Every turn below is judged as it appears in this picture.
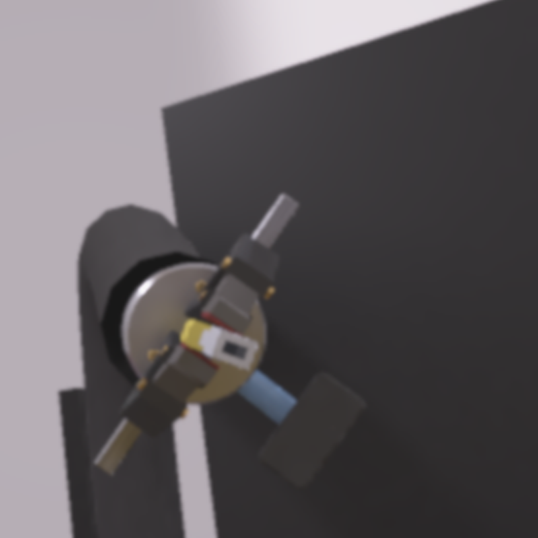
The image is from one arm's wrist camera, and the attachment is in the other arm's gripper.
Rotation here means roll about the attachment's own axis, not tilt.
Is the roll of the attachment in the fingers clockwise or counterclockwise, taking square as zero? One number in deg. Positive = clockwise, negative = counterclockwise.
-15
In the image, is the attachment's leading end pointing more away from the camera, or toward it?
toward
